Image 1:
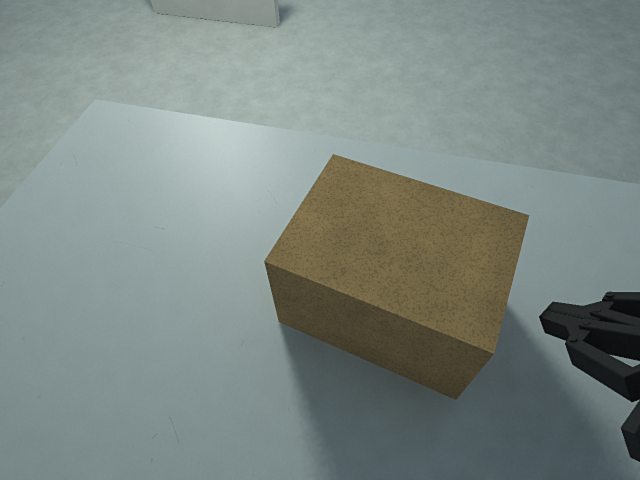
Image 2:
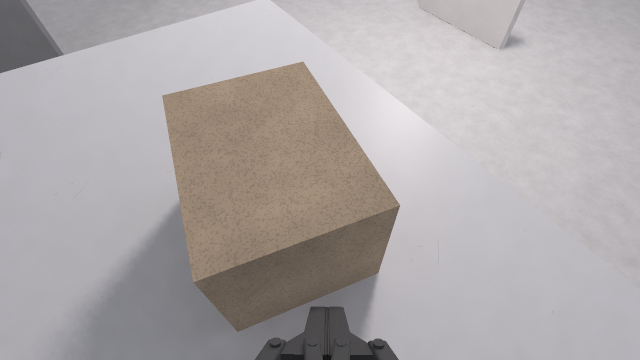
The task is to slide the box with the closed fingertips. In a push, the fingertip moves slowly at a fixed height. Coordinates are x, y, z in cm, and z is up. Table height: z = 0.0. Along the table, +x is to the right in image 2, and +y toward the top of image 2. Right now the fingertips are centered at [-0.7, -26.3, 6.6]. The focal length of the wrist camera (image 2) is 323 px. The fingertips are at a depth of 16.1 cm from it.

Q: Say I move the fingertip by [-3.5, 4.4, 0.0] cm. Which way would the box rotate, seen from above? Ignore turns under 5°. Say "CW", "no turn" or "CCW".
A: CW
